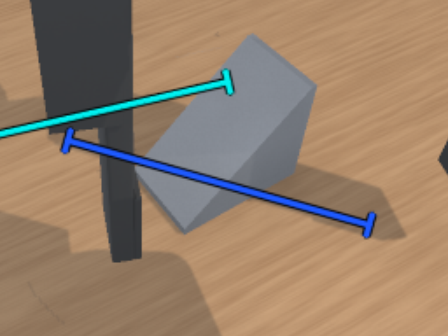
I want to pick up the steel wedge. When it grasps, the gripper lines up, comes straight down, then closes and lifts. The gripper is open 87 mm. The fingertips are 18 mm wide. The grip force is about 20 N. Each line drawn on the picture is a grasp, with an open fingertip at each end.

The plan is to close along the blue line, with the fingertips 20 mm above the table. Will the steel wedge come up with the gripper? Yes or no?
No
